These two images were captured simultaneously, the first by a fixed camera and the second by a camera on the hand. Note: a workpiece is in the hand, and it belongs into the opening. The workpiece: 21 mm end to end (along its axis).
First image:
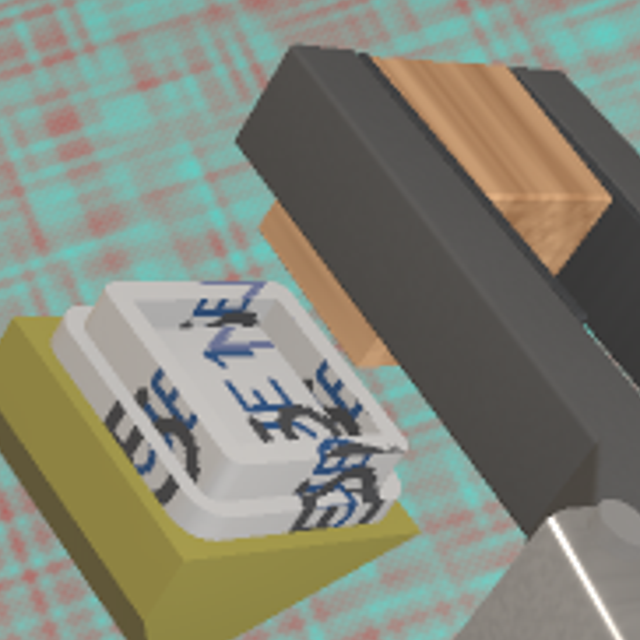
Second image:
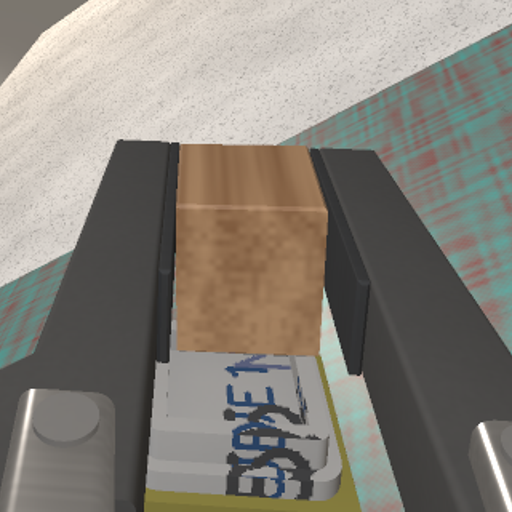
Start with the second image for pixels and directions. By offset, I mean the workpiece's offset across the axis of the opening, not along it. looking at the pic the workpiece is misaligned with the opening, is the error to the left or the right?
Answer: to the right
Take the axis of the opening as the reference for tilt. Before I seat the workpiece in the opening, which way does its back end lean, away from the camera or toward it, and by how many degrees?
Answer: Toward the camera, by 3 degrees.
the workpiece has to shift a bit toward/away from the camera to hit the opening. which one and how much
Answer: away, 6 mm
